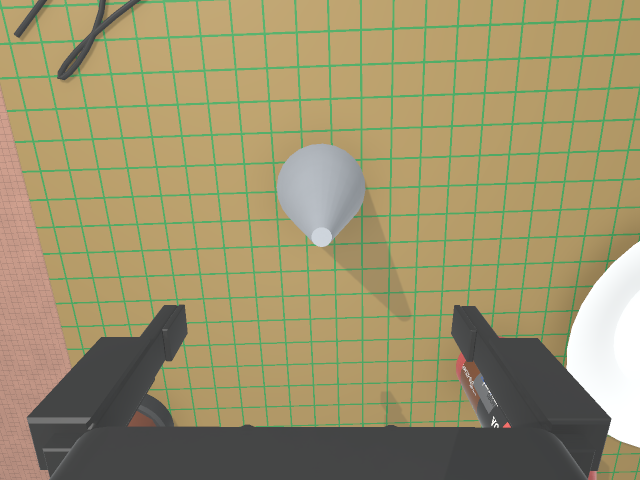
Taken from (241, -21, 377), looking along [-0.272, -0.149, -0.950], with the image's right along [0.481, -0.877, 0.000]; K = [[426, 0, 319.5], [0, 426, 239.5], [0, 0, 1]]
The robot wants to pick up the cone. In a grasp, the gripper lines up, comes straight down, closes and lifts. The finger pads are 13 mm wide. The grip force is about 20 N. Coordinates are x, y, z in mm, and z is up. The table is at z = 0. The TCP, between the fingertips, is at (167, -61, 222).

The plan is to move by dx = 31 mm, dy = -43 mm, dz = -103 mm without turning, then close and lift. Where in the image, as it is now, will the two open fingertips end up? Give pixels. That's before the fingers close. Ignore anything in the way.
(317, 230) and (488, 230)

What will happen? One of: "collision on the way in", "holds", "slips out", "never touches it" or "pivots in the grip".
collision on the way in

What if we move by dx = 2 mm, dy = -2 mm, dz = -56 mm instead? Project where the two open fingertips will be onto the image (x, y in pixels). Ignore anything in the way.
(222, 265) and (425, 265)
